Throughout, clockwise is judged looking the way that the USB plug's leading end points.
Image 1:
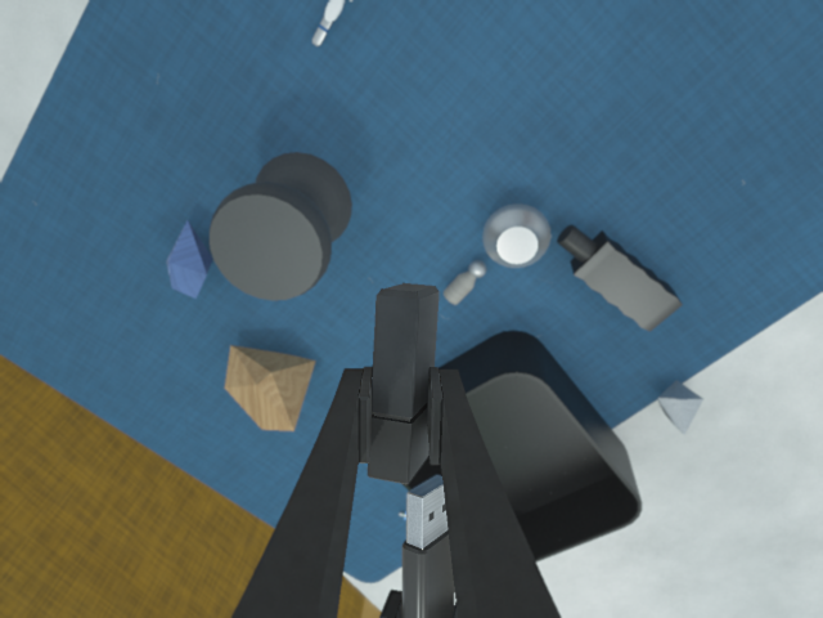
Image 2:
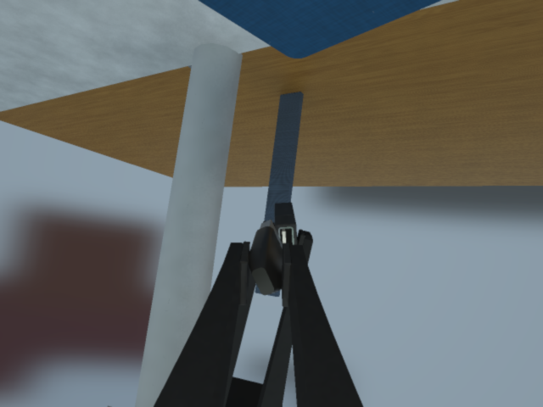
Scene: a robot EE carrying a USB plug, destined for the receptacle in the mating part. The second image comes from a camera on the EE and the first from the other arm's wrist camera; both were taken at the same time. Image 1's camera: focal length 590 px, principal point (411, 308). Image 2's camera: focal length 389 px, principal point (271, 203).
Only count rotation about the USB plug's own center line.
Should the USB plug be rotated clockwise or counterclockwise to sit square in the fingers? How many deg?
26 degrees clockwise

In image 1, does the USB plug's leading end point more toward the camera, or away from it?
toward

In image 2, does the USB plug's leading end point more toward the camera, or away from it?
away
